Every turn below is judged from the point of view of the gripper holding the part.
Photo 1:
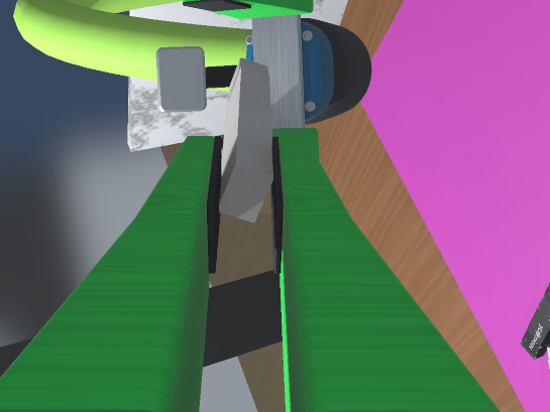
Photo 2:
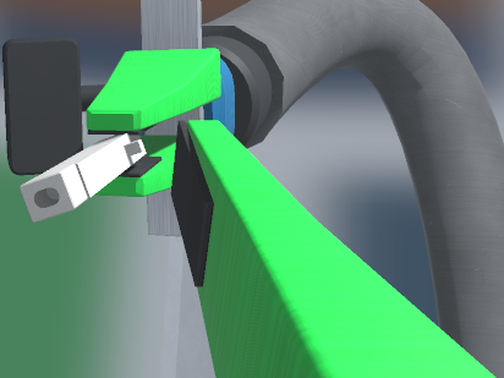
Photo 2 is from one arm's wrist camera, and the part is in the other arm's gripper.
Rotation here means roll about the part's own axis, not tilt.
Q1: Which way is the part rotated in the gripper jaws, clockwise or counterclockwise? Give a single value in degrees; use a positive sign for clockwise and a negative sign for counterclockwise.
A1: 19
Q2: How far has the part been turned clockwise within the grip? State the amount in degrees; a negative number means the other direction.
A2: 19
